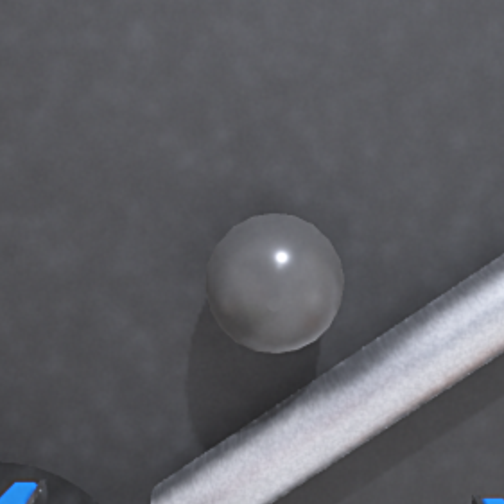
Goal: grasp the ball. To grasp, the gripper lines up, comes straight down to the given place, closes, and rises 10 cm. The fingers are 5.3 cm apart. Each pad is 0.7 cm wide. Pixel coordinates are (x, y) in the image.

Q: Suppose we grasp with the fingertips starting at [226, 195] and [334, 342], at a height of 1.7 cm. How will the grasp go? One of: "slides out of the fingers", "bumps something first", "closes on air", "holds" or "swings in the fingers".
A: holds
